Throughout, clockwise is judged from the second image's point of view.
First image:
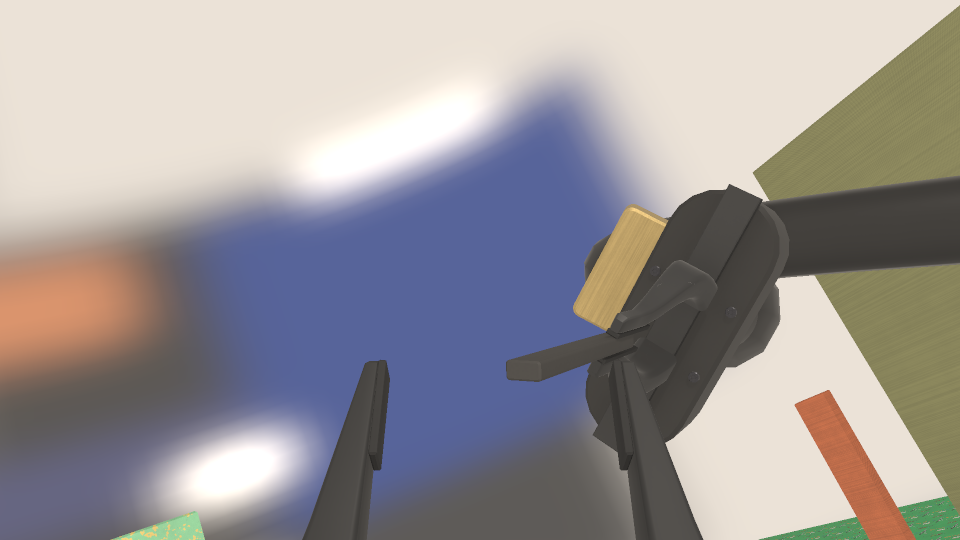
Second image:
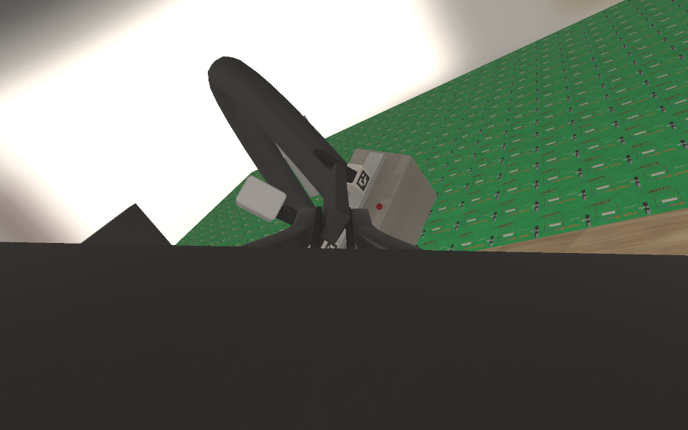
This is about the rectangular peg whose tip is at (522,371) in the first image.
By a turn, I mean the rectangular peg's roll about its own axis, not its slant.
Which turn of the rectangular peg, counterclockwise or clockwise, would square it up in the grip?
Counterclockwise
